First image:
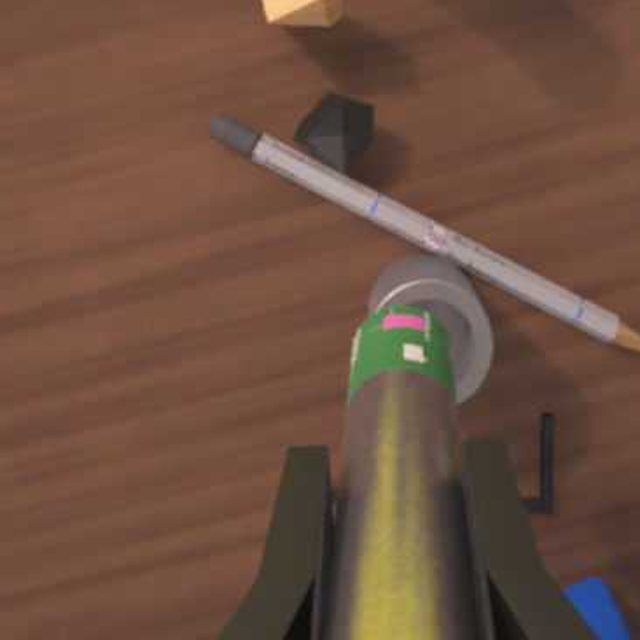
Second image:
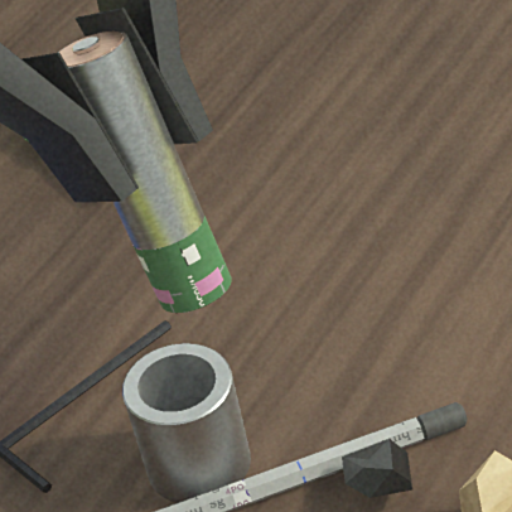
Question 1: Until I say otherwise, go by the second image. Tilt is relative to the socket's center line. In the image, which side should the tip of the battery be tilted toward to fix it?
Left
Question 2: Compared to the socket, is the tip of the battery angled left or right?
Right.
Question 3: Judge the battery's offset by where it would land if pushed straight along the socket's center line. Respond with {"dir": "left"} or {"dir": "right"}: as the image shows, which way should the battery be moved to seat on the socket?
{"dir": "left"}
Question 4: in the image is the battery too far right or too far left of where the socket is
too far right
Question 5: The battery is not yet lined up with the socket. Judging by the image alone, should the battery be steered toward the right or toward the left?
Toward the left
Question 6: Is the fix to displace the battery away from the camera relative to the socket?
Yes
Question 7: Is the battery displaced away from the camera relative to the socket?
No
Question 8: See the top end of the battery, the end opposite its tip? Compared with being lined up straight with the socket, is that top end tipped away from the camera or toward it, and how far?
Away from the camera, 17 degrees.
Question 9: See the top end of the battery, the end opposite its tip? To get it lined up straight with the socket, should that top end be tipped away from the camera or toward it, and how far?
Toward the camera, 17 degrees.
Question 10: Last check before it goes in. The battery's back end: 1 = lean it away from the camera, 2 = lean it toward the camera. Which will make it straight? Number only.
2
